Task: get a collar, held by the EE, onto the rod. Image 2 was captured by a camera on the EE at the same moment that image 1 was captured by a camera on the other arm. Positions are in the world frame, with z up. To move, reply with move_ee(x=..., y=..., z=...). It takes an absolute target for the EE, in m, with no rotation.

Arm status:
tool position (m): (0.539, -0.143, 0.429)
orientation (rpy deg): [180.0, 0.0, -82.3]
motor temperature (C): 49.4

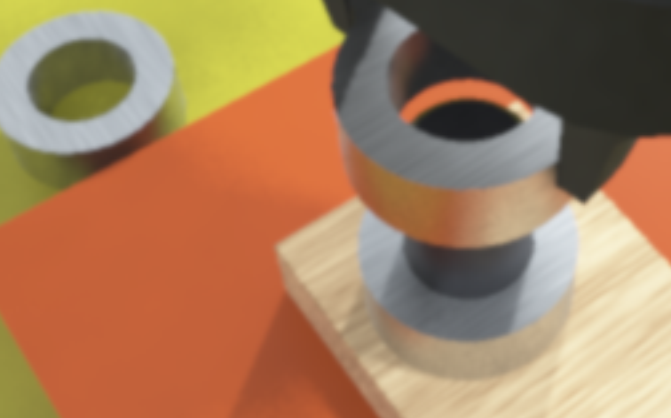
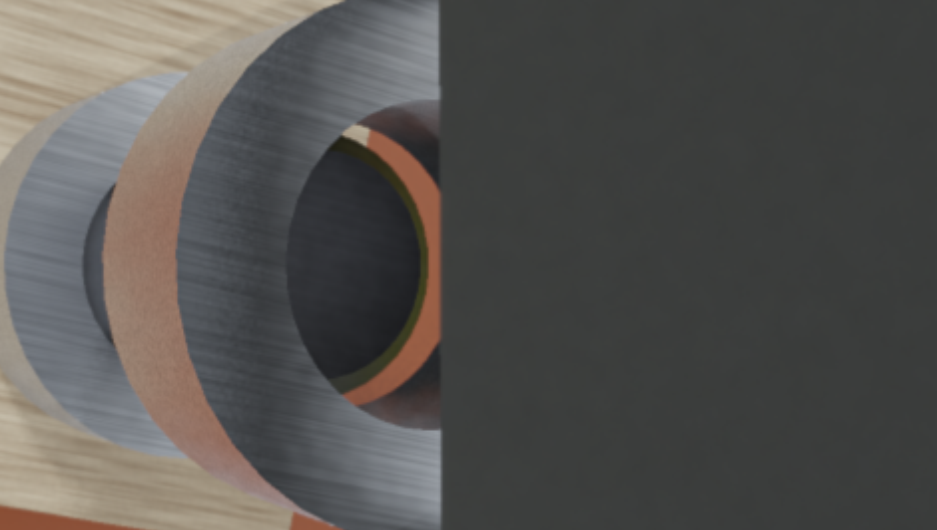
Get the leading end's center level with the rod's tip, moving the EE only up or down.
move_ee(x=0.539, y=-0.143, z=0.427)
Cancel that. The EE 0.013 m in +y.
move_ee(x=0.539, y=-0.130, z=0.429)
